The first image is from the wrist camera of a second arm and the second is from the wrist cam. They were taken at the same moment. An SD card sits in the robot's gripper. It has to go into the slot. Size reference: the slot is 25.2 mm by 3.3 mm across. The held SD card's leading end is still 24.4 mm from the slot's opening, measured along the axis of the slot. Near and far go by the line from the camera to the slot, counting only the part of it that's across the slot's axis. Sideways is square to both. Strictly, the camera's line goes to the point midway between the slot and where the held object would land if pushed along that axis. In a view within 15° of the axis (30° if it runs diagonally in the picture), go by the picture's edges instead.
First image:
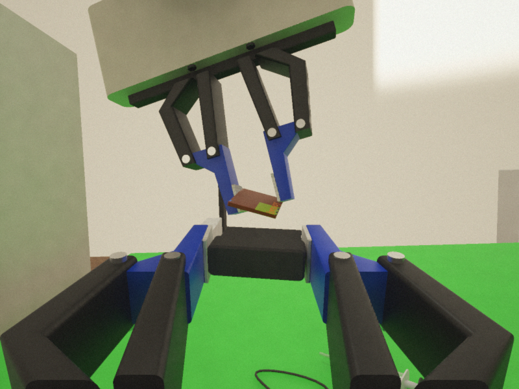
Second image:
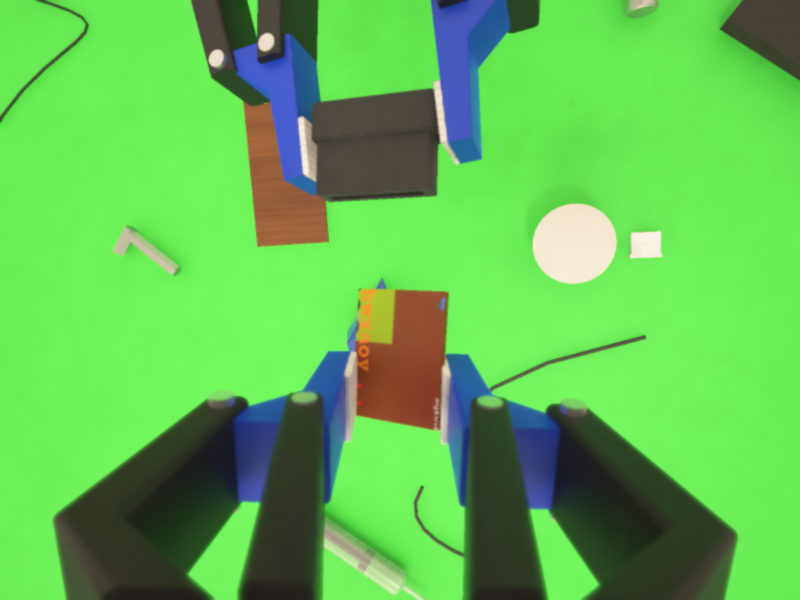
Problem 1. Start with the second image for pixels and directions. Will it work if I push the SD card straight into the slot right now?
No. Tilt the SD card's back end 2° right, pivoting on its leading end. Twist it 13° clockwise, as seen from its back end. Shift the SD card 7 mm left and 6 mm away from the camera. Then push it straight in.
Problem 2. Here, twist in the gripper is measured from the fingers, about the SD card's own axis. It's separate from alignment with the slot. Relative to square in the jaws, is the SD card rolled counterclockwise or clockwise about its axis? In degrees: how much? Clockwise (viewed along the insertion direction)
counterclockwise, 30°
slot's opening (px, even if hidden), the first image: (263, 237)
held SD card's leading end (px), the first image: (251, 210)
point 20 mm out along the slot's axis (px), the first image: (268, 221)
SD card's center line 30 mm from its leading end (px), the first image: (262, 195)
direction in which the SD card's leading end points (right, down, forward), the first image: [-0.18, 0.24, -0.95]
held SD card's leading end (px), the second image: (402, 289)
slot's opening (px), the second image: (376, 195)
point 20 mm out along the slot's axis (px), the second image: (374, 273)
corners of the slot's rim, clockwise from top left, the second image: (328, 197), (422, 191), (425, 194), (333, 200)
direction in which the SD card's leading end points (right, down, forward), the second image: [0.06, -1.00, 0.01]
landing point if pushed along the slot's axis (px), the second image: (404, 190)
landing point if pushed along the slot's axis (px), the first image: (242, 227)
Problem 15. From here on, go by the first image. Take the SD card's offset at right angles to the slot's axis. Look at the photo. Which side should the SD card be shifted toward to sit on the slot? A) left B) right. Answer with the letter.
B
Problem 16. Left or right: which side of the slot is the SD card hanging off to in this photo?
left
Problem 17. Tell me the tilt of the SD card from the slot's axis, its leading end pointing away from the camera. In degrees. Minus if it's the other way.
0
